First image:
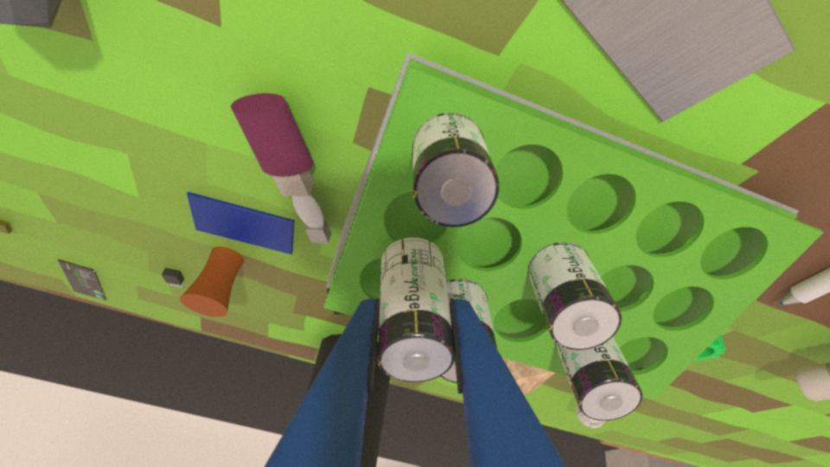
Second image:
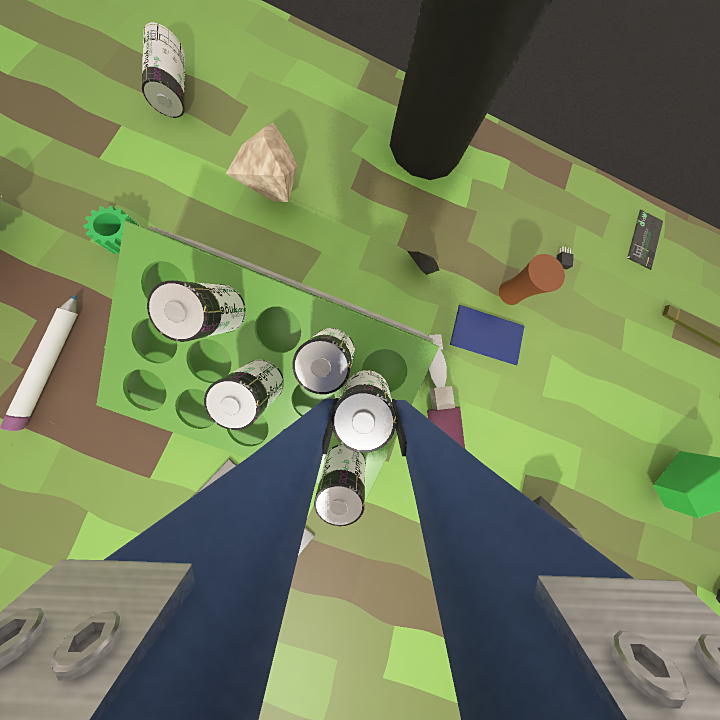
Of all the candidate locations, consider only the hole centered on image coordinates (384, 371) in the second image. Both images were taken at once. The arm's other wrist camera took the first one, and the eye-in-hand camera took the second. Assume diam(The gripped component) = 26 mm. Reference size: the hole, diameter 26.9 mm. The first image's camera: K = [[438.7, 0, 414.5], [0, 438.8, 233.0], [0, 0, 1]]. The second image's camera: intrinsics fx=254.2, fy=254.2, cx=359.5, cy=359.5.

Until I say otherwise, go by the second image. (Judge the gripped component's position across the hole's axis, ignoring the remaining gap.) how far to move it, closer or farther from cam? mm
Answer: closer, 11 mm

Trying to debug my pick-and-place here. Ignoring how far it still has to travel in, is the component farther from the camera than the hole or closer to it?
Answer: Farther

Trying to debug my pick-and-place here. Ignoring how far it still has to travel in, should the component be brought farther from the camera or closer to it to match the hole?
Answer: Closer

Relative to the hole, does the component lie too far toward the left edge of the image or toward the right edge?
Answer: It lies too far toward the left edge.

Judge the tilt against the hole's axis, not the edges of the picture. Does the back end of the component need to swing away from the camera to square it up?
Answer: Yes

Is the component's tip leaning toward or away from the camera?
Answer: It's leaning away from the camera.
